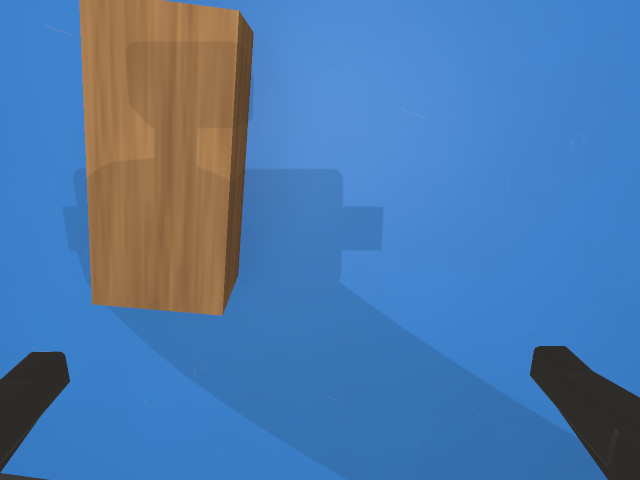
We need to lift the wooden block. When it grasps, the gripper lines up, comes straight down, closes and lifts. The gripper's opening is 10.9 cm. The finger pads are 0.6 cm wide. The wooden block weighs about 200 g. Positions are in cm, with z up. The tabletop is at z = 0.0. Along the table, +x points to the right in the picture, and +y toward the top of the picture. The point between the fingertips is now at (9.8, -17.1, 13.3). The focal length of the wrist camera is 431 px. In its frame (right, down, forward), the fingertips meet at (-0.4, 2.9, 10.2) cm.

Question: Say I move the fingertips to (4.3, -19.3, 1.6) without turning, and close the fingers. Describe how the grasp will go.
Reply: It's held firmly, and lifts cleanly.

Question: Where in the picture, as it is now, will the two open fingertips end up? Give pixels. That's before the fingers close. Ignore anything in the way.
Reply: (86, 274) and (304, 273)
